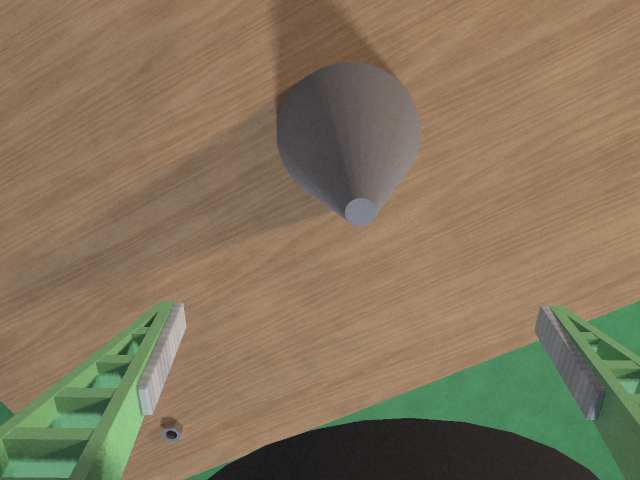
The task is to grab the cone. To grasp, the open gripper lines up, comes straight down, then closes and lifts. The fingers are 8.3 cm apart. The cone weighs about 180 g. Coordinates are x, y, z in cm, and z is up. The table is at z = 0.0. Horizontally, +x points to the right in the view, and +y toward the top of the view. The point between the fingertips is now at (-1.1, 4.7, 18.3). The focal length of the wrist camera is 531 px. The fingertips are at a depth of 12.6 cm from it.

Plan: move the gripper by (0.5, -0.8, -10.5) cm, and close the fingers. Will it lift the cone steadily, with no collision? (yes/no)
yes

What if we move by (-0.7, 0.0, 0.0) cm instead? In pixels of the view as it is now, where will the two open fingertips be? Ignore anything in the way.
(153, 314) and (504, 318)
